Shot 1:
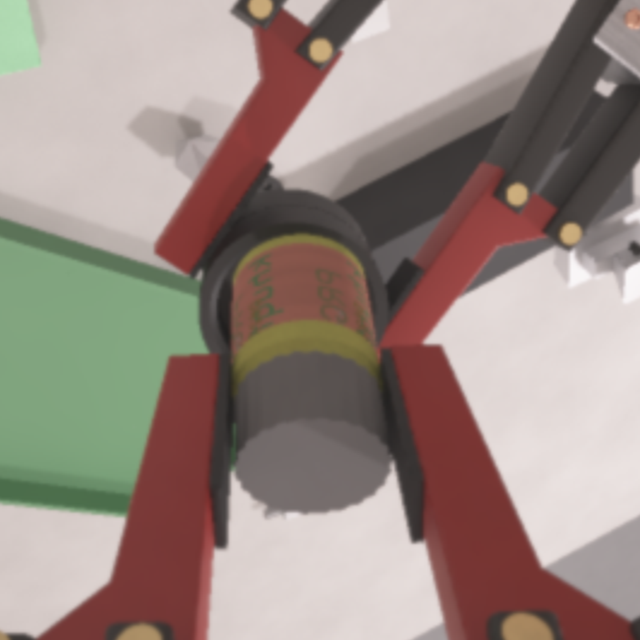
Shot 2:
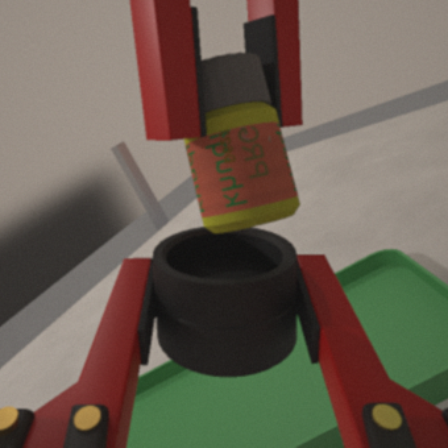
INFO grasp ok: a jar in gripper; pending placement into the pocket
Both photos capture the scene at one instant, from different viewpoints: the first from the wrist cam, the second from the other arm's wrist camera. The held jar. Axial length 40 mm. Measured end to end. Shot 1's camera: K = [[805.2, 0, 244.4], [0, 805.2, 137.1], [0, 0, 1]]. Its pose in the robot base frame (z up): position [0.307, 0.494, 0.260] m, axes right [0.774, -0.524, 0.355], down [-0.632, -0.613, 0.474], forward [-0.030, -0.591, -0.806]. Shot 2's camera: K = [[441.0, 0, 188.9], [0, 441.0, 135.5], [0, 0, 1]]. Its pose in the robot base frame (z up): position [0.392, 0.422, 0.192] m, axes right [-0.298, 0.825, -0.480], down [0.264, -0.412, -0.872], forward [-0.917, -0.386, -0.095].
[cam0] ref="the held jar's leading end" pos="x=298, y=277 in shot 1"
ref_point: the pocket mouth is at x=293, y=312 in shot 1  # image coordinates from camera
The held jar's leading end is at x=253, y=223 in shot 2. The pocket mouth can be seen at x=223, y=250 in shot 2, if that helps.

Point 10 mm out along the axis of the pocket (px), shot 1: x=296, y=335
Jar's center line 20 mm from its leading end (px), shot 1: x=304, y=361
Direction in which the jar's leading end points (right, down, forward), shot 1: [0.00, -0.55, 0.83]
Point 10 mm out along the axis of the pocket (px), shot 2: x=222, y=214
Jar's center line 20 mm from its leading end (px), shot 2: x=234, y=144
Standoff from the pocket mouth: 1.11 cm
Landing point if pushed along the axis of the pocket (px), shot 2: x=254, y=266
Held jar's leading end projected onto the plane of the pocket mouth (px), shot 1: x=294, y=255
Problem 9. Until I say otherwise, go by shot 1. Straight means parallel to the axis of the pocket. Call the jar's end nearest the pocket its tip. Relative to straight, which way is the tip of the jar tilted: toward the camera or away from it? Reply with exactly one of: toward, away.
toward
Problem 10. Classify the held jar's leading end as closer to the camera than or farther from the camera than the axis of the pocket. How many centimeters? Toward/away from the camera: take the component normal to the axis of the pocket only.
1.22 cm closer
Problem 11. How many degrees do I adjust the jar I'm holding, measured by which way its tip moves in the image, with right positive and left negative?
-4°
